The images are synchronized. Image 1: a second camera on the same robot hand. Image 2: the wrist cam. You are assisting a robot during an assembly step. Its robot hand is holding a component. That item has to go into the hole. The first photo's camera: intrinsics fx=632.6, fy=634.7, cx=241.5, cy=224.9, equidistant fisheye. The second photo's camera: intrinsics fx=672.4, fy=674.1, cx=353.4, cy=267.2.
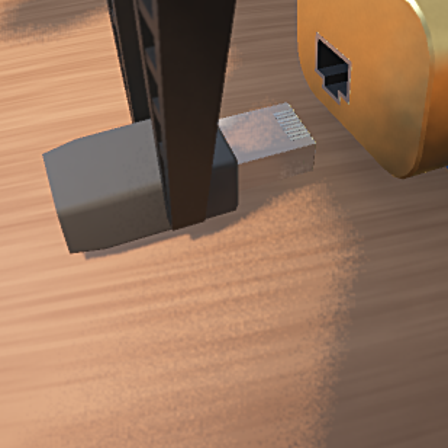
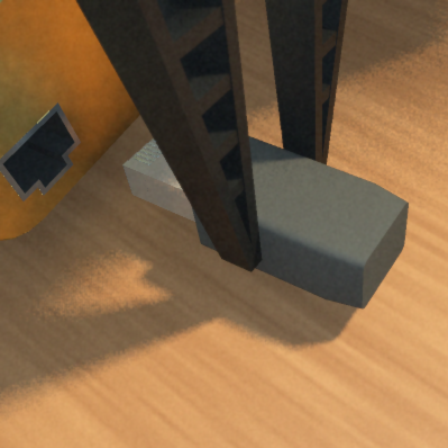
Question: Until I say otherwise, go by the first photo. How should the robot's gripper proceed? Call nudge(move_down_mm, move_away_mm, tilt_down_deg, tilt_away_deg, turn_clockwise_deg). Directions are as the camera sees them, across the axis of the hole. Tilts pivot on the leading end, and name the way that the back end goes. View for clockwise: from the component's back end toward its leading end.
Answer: nudge(-11.0, 4.7, 0, 0, -8)
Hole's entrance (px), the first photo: [332, 66]
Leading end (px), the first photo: [300, 135]
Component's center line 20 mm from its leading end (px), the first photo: [194, 164]
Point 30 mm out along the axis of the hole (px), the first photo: [182, 101]
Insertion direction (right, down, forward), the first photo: [0.93, -0.28, 0.24]
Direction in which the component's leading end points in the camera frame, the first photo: [0.93, -0.28, 0.24]
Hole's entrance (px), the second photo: [40, 152]
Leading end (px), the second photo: [149, 159]
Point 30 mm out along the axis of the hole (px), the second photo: [193, 218]
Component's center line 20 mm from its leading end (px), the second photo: [248, 199]
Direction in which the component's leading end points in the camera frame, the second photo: [-0.88, -0.37, 0.29]
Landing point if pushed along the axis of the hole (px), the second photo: [96, 137]
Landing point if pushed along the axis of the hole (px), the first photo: [356, 121]
